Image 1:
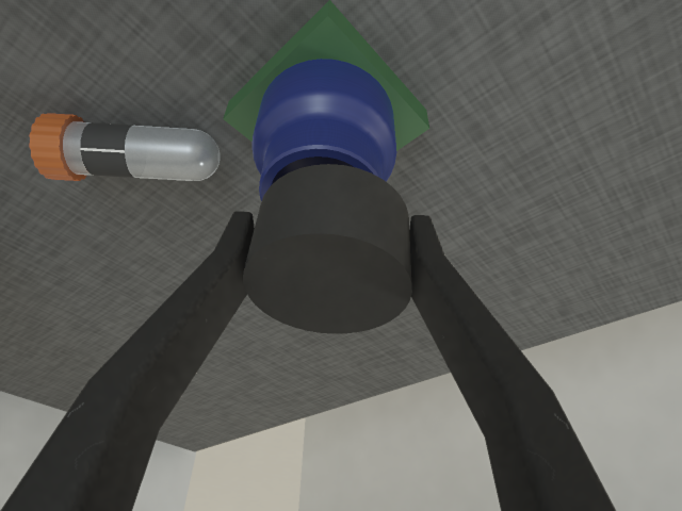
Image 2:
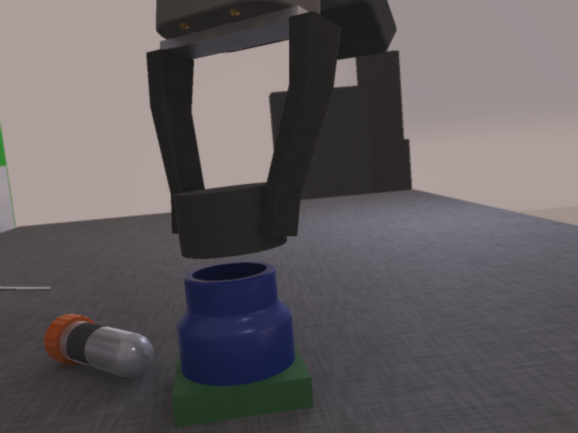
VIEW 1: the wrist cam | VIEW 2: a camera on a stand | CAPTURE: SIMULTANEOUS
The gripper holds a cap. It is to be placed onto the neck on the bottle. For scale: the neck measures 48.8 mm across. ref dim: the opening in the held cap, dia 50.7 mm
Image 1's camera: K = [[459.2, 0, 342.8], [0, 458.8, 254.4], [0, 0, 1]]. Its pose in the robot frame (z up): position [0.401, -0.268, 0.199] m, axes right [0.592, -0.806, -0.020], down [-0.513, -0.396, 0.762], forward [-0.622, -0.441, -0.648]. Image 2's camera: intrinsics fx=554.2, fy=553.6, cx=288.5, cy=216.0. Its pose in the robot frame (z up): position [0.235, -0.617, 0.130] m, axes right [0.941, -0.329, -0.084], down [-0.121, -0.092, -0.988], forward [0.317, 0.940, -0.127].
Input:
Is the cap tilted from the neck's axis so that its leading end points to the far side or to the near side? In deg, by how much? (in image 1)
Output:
1° to the near side

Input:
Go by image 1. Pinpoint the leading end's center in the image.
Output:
[334, 222]

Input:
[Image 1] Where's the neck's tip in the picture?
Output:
[321, 197]

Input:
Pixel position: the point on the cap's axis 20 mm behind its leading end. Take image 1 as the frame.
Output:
[329, 264]

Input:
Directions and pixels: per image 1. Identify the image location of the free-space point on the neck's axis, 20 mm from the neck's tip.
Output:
[318, 235]

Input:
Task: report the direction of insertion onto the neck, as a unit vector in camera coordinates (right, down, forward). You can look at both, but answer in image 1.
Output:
[0.02, -0.76, 0.65]

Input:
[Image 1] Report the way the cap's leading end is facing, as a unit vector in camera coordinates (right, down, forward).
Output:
[0.06, -0.76, 0.64]

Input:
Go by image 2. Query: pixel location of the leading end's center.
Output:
[234, 247]

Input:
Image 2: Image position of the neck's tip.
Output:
[229, 271]

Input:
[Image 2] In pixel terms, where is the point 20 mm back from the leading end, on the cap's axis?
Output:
[229, 209]

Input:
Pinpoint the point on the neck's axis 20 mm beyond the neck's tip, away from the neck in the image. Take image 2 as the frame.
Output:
[226, 234]

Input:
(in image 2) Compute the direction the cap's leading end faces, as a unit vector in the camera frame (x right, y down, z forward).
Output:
[0.12, 0.99, 0.11]

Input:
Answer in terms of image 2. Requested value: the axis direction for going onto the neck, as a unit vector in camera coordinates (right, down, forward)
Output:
[0.08, 0.99, 0.13]

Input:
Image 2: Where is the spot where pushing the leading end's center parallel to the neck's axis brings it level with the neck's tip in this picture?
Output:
[237, 271]

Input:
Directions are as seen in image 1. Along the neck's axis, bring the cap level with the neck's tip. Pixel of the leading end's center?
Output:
[335, 198]
